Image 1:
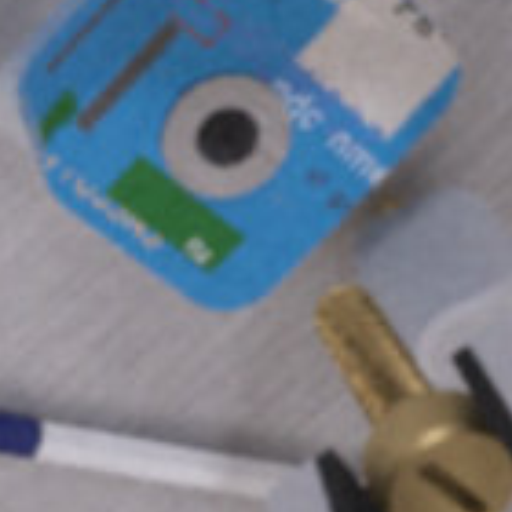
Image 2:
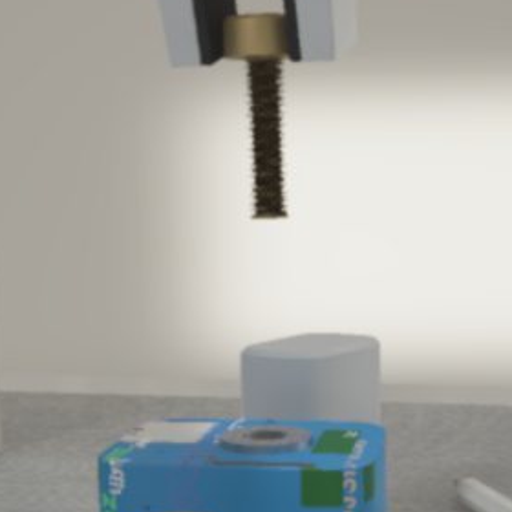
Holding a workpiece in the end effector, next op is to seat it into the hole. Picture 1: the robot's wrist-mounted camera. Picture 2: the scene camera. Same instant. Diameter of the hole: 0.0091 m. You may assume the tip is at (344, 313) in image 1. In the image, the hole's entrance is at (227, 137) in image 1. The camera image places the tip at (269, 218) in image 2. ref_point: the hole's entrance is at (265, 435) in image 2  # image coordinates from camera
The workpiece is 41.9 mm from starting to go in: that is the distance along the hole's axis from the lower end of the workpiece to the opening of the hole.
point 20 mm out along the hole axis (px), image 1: (267, 203)
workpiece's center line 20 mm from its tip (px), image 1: (398, 400)
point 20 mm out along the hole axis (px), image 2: (263, 333)
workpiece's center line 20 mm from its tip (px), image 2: (266, 113)
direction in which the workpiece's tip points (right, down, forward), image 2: [0.03, 0.99, 0.17]
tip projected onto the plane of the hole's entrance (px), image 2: (273, 429)
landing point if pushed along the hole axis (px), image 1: (250, 161)
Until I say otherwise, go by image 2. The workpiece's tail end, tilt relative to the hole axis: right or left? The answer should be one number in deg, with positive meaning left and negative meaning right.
1
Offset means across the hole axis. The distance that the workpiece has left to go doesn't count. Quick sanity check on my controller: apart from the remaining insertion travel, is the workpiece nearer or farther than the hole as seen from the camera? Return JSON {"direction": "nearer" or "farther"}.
{"direction": "farther"}
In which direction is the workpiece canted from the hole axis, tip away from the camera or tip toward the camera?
away
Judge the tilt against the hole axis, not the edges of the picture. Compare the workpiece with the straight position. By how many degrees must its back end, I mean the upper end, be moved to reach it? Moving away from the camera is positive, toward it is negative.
+2°
